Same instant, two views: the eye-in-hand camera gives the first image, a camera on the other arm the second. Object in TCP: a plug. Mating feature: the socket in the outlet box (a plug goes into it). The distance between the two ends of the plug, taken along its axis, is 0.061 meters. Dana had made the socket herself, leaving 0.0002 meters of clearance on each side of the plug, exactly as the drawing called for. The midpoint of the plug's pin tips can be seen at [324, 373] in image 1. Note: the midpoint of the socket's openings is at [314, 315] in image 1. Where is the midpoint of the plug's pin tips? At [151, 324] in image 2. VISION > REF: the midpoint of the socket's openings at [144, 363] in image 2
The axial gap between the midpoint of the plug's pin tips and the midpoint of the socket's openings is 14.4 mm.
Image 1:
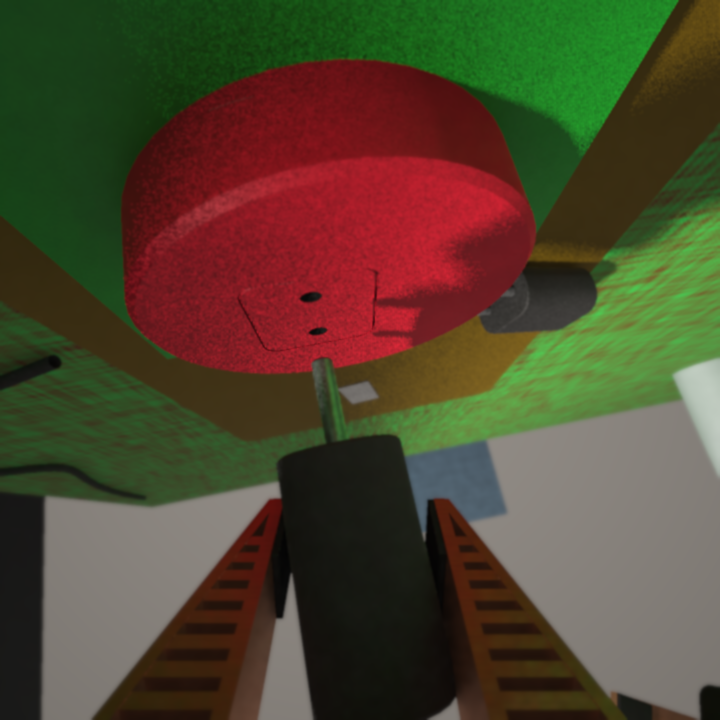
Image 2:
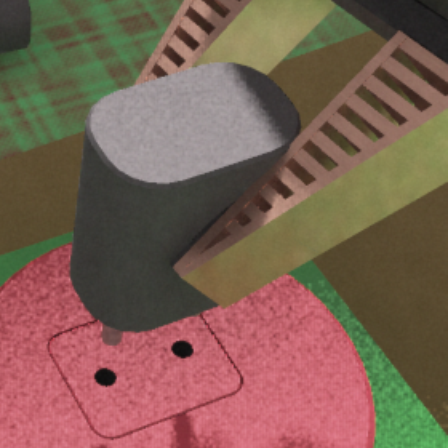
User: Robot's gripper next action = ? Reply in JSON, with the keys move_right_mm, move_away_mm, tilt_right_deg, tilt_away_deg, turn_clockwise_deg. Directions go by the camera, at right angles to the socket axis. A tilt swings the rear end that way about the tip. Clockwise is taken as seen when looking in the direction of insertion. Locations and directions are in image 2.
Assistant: {"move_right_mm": 0.1, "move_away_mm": -0.2, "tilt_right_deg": 0, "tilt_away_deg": 0, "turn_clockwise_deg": 0}
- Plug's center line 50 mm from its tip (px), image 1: [371, 623]
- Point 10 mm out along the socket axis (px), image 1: [322, 355]
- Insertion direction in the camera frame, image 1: [-0.20, -0.92, 0.33]
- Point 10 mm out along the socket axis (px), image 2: [149, 337]
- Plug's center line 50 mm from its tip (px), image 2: [184, 163]
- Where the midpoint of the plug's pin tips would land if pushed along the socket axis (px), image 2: [143, 362]
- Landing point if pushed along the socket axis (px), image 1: [313, 315]
